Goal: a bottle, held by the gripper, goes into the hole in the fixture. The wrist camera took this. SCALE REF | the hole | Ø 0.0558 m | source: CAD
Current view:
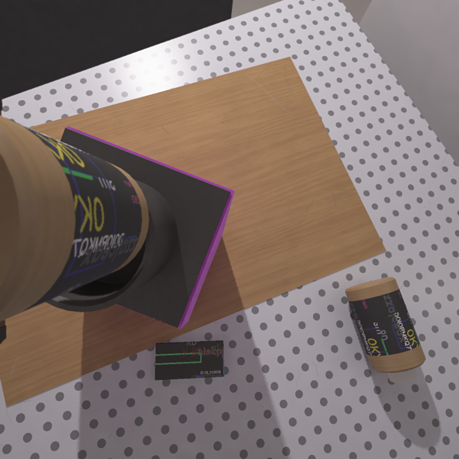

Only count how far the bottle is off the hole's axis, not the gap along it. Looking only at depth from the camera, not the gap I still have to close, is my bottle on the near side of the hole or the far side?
It's on the near side.

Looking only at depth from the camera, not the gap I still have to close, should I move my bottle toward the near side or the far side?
Toward the far side.

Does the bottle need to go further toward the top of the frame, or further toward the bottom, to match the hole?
Further toward the bottom

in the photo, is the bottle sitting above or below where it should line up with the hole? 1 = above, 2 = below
1

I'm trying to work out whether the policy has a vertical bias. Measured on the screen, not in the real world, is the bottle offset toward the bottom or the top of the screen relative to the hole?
Top
